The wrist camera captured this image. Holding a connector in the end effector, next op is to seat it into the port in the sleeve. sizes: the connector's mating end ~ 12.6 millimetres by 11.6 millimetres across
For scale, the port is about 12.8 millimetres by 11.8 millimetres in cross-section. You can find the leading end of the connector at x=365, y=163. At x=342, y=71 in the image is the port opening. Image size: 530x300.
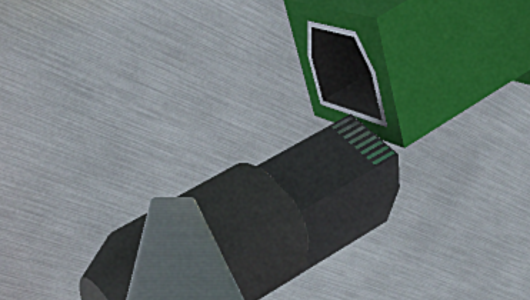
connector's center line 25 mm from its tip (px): x=219, y=247
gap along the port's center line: 3.5 mm
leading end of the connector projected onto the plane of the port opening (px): x=385, y=150
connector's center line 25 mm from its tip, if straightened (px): x=214, y=257

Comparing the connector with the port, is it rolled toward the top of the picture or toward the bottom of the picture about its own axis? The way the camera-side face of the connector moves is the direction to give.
down

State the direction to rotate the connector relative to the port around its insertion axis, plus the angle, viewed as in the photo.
counterclockwise, 28°

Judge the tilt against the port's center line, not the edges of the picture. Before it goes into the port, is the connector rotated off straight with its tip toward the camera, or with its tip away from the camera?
It's rotated with its tip away from the camera.

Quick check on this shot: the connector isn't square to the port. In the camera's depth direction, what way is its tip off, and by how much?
Away from the camera, 7°
